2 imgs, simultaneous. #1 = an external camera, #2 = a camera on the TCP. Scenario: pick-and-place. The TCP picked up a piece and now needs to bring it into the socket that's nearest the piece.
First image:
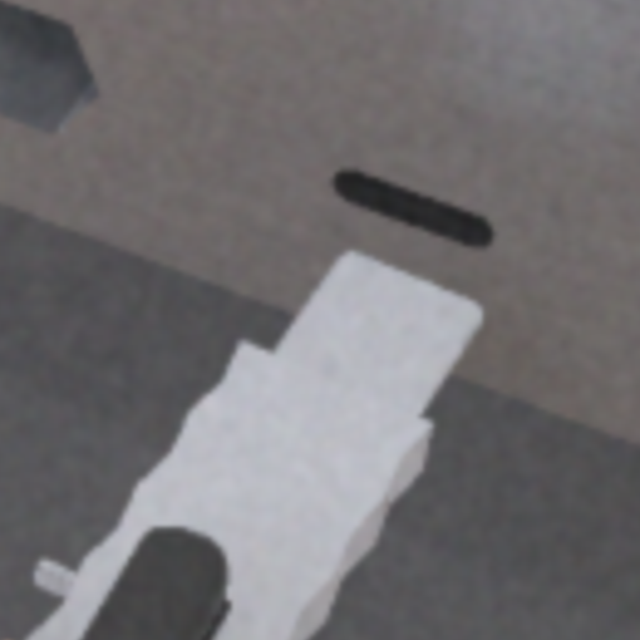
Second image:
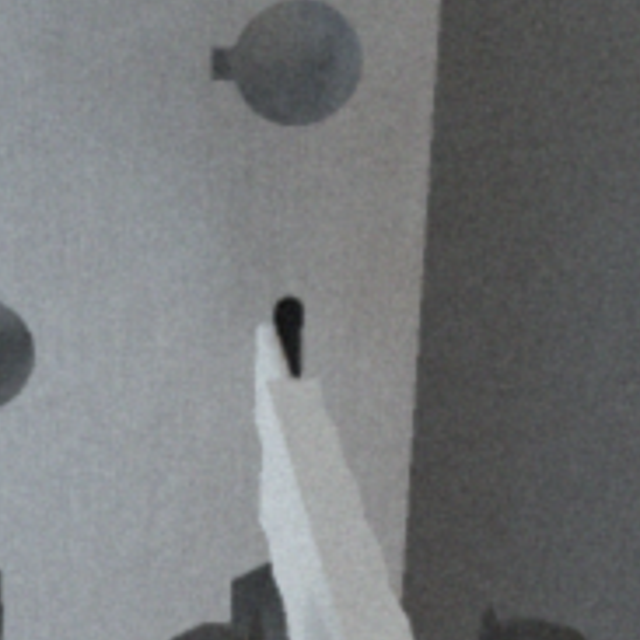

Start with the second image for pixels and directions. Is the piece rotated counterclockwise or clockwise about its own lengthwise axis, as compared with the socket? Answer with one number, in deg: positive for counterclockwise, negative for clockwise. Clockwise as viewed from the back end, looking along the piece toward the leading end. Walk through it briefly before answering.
Across its leading end, its midline runs from [255, 371] to [272, 370]
Matched to the socket, that would run from [255, 371] to [272, 370]
So it's rolled about 0°
So: 0

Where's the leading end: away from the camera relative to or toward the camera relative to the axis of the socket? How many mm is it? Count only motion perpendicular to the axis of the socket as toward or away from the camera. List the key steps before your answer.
The second image: leading end at [263, 371], socket at [287, 350]
The first image: leading end at [413, 285], socket at [412, 208]
Let g be the gap along the axis, d the offset away from the second image's camera, and s the offset to the right in the second image
s ≈ -2.4 mm
In the second image it looks 1.0 mm out along the axis: 0.43 g + 0.9 d + 0.02 s = 1.0
In the first image it looks 3.9 mm out along the axis: 0.65 g + 0.38 d + 0.66 s = 3.9
Solving: g = 10.8 mm, d = -4.0 mm
So: Toward, 4.0 mm

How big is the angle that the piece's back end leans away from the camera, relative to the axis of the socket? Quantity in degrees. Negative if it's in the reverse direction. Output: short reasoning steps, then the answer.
If it were straight, the piece would be seen about 26° from end-on
It's seen about 30° from end-on
Its back end leans 30 - 26 = 4° away from the camera, so its leading end points toward the camera
So: +4

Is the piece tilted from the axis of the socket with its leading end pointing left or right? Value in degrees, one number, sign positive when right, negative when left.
-1

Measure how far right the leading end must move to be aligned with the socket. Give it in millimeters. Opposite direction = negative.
+2.4

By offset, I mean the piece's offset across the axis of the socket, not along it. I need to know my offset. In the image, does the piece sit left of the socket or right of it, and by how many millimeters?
Left of it, 2.4 mm
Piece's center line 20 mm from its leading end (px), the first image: [274, 488]
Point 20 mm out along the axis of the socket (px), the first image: [301, 398]
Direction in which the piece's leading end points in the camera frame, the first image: [0.54, -0.48, 0.69]
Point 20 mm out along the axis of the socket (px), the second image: [321, 459]
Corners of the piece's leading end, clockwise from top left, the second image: [257, 324], [273, 324], [270, 416], [254, 417]
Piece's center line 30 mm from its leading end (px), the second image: [334, 601]
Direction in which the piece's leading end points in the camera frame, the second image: [-0.06, -0.38, 0.92]
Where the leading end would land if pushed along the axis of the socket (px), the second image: [249, 318]
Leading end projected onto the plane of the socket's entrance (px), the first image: [471, 184]

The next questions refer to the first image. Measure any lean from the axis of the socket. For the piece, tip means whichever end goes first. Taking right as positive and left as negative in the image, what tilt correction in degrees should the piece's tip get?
-3°

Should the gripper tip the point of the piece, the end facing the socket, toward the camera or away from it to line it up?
Away from it

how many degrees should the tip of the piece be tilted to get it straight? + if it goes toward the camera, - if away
-3°
